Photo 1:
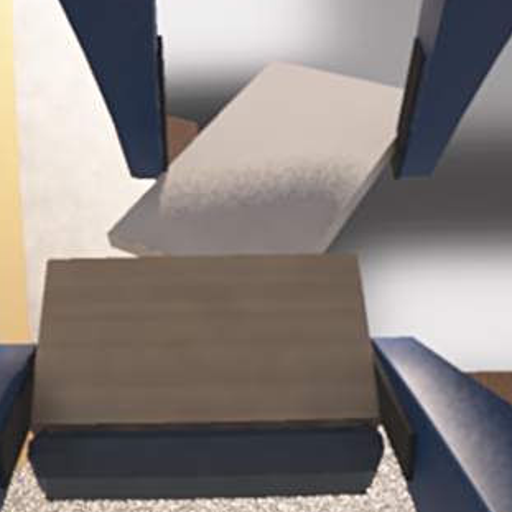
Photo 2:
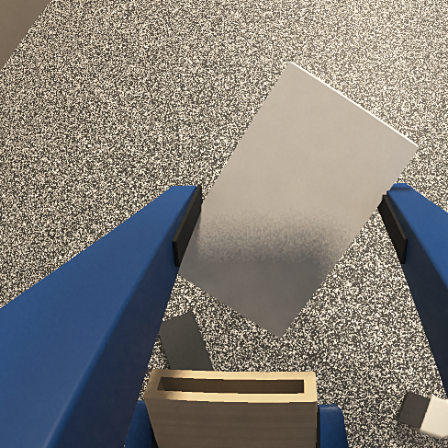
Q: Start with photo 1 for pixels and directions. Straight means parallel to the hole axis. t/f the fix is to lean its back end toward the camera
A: true
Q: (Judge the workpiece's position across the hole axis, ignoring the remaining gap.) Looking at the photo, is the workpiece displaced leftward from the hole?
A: Yes
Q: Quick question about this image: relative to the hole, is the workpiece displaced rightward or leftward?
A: It's displaced leftward.
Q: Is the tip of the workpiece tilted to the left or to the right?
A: The tip is tilted to the left.
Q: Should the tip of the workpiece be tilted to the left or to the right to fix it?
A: The tip should be tilted to the right.
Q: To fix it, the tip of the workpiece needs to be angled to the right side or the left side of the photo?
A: It needs to be angled to the right side.
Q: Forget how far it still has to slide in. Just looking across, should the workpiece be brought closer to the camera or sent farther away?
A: closer
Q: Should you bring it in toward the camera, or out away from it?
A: In toward the camera
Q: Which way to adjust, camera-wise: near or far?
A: Near.
